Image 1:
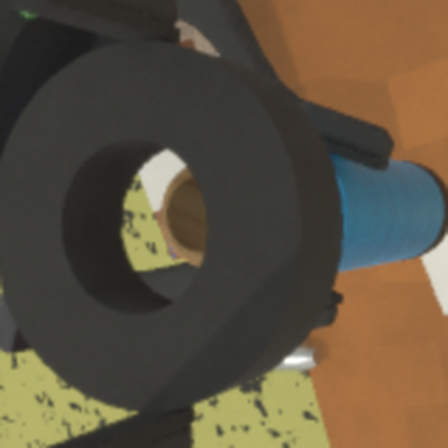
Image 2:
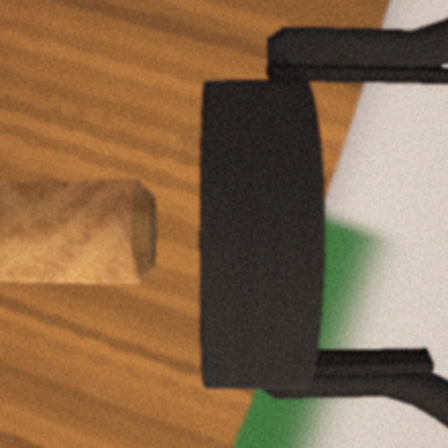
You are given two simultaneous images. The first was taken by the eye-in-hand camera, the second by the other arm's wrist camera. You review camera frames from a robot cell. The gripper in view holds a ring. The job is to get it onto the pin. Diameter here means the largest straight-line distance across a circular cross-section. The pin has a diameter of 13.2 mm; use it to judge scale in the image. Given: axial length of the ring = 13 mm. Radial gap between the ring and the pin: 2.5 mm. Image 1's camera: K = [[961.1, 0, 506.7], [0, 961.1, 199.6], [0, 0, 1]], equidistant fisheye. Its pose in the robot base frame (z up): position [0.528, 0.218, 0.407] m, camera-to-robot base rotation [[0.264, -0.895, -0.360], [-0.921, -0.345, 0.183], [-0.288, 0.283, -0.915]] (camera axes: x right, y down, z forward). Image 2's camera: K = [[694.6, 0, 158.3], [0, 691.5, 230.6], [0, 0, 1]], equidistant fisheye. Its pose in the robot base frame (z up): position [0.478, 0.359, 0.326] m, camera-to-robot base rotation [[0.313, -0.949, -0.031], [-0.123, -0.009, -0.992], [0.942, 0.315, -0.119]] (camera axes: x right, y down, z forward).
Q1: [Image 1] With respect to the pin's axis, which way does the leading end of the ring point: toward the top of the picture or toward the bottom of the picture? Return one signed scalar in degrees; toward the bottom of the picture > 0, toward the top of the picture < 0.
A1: 0

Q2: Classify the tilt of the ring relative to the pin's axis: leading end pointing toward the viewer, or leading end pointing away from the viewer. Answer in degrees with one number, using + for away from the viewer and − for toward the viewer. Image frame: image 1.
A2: 0

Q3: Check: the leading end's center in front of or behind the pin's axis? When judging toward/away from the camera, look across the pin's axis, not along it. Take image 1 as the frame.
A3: in front

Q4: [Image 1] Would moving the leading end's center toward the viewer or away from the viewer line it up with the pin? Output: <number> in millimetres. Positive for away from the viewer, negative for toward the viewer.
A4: 2
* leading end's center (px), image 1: (187, 224)
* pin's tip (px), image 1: (198, 214)
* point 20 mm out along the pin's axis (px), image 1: (109, 216)
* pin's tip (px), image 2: (153, 231)
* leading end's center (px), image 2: (205, 234)
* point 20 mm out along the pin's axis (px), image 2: (315, 231)
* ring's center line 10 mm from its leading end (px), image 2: (284, 234)
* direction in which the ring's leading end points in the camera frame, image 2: [-1.00, 0.00, 0.10]
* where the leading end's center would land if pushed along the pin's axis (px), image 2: (155, 234)
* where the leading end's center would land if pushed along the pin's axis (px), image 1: (212, 223)
